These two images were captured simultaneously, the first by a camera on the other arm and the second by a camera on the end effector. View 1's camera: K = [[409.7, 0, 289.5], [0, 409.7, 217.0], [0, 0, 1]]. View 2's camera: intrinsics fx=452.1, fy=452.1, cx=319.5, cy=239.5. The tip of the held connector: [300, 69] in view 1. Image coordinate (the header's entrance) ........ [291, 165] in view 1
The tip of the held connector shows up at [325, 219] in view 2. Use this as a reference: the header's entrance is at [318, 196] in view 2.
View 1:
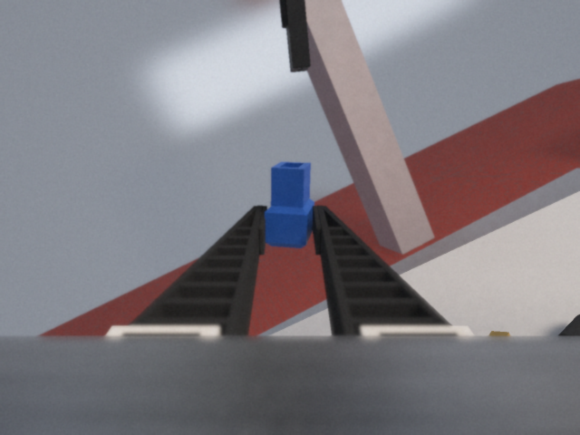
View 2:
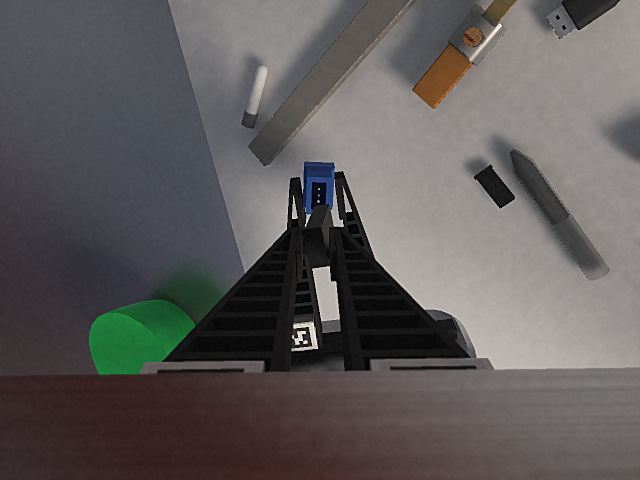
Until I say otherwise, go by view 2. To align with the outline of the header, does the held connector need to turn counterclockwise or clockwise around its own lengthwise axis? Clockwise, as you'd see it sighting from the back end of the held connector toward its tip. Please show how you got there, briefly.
Across its tip, its midline runs from [317, 220] to [332, 218]
Matched to the header, that would run from [317, 218] to [332, 220]
So it's rolled about 14° counterclockwise
So: Clockwise
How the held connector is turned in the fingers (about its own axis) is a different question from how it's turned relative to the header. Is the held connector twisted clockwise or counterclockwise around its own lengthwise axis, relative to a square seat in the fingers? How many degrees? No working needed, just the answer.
11 degrees counterclockwise
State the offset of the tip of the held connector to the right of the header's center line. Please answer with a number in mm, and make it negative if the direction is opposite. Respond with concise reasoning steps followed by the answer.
Tip at [325, 219], header at [318, 196]
Gap along the axis ≈ 27.4 mm
Pushed straight in, it lands at [323, 197]
Its miss has a component of 4.7 px right
Scale that way ≈ 2.57 px/mm
Offset = 4.7 / 2.57 = 1.8 mm
So: 1.8
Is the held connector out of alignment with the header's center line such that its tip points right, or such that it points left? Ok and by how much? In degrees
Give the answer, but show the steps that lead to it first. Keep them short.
Tip at [325, 219]
20 mm back along its center line: [318, 240]
If it were straight, that would be at [326, 240]
The difference has a component of 8.4 px left
At about 3.42 px/mm, that's 8.4 / 3.42 = 2.5 mm
Its back end leans asin(2.5 / 20) = 7° that way, so its tip points right
So: 7 degrees right
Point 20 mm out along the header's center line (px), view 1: [293, 96]
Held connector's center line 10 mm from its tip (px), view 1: [296, 32]
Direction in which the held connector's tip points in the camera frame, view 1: [0.10, 0.97, 0.24]
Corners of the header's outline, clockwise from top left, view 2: [311, 182], [326, 182], [325, 210], [311, 209]
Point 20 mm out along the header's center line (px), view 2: [319, 211]
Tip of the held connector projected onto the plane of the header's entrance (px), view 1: [297, 165]
